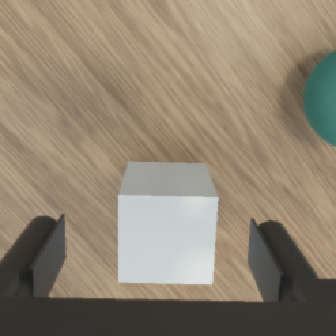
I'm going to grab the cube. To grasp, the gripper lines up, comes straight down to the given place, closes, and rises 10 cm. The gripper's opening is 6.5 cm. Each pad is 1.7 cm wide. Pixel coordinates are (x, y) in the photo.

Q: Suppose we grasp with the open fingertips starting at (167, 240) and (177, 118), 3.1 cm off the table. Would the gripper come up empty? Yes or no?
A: Yes
